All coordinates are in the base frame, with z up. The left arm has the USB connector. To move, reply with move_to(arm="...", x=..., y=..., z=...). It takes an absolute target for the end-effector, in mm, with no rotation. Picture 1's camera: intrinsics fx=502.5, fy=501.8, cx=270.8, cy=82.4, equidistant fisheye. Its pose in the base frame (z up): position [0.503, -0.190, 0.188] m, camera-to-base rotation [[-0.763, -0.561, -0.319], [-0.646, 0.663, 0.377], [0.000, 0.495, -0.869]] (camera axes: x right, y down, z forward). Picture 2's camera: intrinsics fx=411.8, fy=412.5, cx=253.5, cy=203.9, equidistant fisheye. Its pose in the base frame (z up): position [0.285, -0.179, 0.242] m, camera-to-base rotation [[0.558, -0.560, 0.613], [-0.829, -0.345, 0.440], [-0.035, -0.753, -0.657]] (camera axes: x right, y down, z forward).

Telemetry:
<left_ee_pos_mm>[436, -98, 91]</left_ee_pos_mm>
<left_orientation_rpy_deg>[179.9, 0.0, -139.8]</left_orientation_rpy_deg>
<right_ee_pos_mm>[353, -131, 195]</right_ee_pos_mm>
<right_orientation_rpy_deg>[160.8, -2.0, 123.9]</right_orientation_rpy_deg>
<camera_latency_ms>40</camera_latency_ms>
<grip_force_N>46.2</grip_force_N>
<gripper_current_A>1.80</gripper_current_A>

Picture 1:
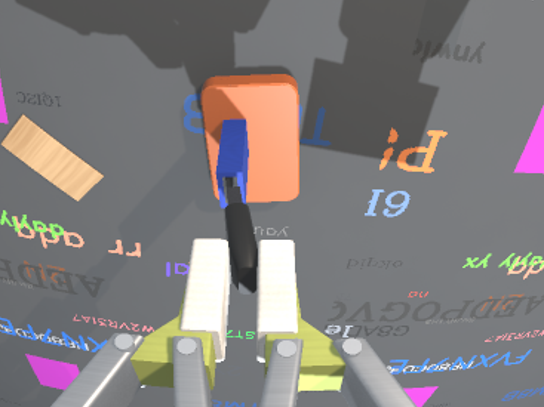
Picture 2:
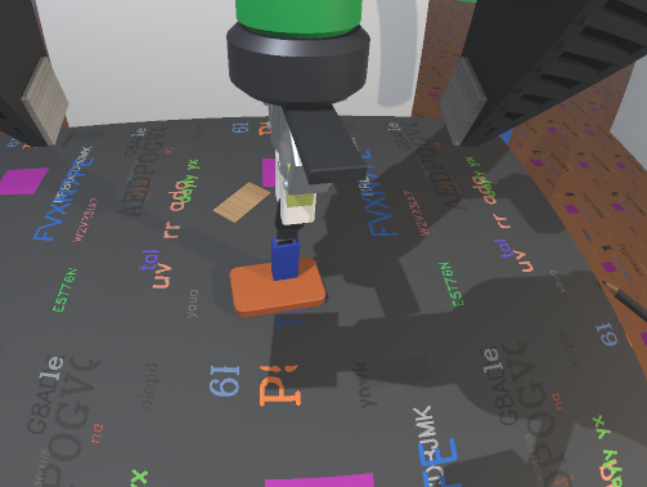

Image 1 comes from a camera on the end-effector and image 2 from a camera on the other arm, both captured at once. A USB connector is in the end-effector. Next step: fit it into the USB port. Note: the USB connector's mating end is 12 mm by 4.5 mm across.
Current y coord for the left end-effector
-98

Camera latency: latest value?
40 ms

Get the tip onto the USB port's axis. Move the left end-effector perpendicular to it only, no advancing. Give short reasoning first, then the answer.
Now at [436, -98, 91]
Move by [1, 1, 0]
x: 436 + 1 = 437
y: -98 + 1 = -97
z: 91 + 0 = 91
Final answer: move_to(arm="left", x=437, y=-97, z=91)

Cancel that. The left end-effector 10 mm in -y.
move_to(arm="left", x=436, y=-108, z=91)
